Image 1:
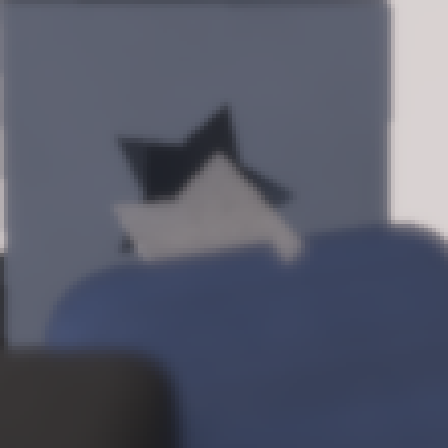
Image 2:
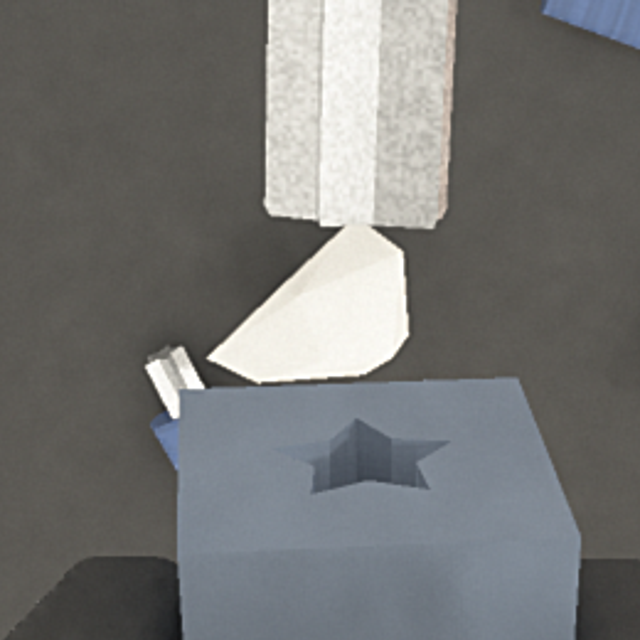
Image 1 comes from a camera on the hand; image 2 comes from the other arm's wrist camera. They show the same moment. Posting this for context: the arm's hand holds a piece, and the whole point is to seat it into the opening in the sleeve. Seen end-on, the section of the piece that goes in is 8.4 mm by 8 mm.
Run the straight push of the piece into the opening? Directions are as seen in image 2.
Not yet. Swing the piece's tail end 2 deg left and 12 deg toward the camera, pivoting on its tip. Roll it 6 deg clockwise, as seen from its tail end. Then push it straight in.
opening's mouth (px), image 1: (198, 195)
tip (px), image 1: (197, 247)
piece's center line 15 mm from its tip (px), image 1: (278, 349)
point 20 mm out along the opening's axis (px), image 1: (198, 291)
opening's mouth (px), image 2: (363, 457)
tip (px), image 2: (362, 219)
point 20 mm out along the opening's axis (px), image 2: (361, 23)
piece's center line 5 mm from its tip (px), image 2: (366, 101)
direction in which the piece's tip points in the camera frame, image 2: [-0.04, 0.94, 0.35]
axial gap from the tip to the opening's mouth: 11.6 mm
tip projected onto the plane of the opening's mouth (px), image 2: (363, 457)
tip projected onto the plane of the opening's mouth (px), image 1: (197, 195)
